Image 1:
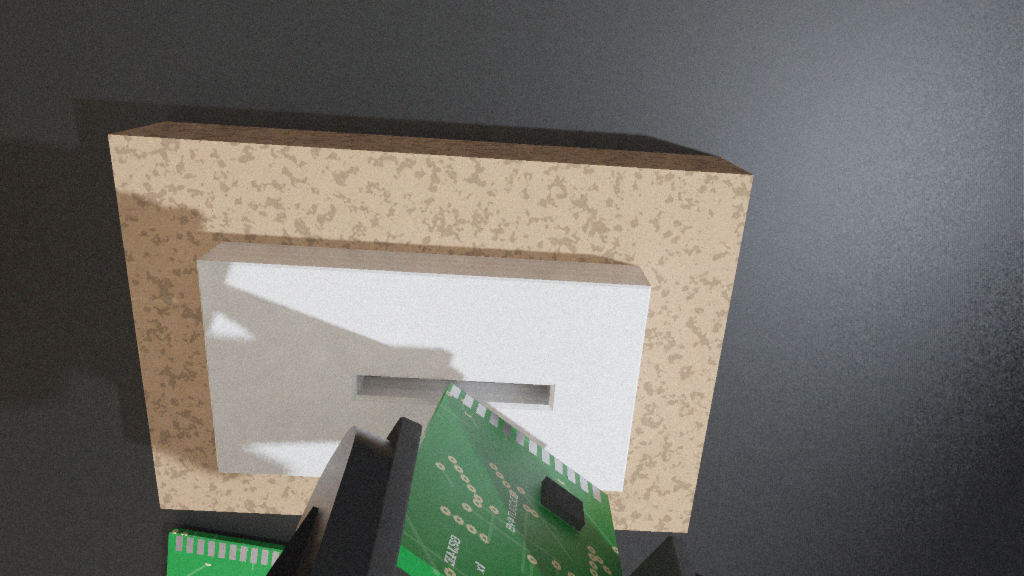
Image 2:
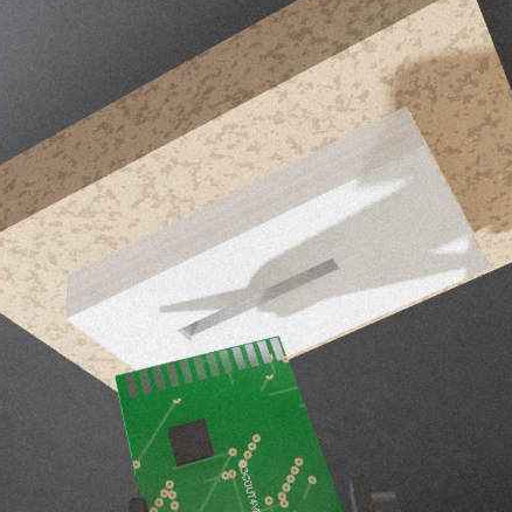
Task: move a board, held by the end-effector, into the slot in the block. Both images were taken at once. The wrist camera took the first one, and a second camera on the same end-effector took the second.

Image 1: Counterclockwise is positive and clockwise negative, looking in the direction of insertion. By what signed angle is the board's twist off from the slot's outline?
-32°

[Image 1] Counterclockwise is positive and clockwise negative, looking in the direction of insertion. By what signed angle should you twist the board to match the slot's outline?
+32°

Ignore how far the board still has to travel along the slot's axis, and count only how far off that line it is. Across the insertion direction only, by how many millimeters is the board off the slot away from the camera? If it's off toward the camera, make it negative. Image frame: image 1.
+3.0 mm

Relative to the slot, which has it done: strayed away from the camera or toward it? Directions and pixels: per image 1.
away

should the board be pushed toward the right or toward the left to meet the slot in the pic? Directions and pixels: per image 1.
toward the left

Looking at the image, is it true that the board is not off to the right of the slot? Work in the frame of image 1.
No

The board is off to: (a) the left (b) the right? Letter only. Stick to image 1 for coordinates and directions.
b

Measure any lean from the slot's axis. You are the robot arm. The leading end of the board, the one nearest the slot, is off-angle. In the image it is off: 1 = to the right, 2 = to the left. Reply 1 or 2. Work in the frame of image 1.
1

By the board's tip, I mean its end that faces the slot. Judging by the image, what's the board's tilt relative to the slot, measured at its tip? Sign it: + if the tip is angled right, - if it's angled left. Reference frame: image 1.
4°

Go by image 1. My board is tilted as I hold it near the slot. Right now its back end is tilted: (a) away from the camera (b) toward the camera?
b

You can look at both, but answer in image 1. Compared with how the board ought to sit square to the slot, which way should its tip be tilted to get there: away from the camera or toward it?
Toward it

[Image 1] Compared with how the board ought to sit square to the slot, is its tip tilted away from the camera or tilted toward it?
Away from the camera
